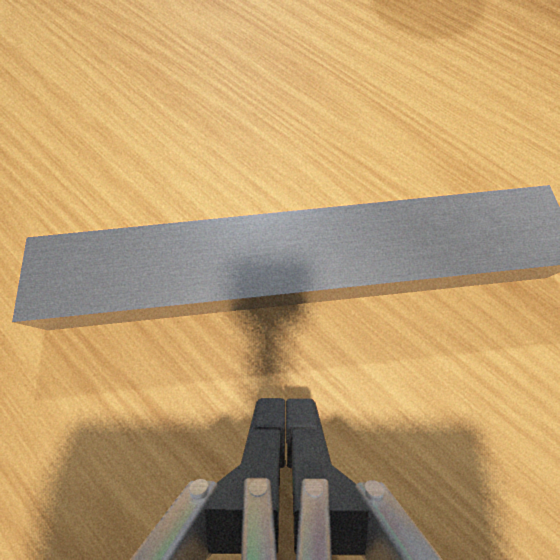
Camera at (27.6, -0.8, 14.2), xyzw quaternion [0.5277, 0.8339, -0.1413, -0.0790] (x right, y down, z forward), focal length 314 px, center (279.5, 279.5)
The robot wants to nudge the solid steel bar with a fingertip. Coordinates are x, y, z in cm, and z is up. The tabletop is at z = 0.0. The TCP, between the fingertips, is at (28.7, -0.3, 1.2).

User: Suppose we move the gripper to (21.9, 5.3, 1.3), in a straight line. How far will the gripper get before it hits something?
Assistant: All the way
